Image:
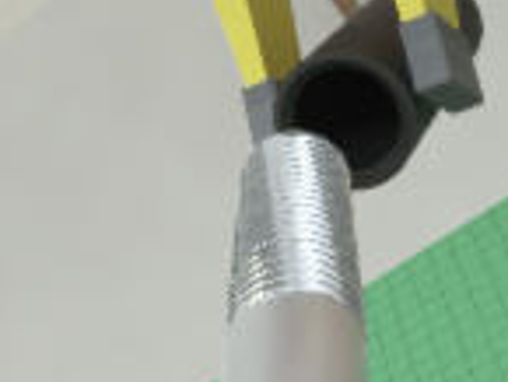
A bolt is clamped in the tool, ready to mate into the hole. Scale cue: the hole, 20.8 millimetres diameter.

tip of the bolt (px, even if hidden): (295, 180)
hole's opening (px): (343, 122)
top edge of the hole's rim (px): (345, 70)
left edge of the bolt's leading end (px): (245, 179)
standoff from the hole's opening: 13.8 mm
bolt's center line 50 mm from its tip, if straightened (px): (194, 302)
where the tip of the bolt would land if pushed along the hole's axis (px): (317, 154)
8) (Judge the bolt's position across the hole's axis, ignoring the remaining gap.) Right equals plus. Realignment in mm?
5.1 mm
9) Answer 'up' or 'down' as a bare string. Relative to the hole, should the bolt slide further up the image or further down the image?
up
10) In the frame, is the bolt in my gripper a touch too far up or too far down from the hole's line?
down
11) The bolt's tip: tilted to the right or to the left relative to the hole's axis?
left
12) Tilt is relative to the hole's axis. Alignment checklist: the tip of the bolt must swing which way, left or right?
right
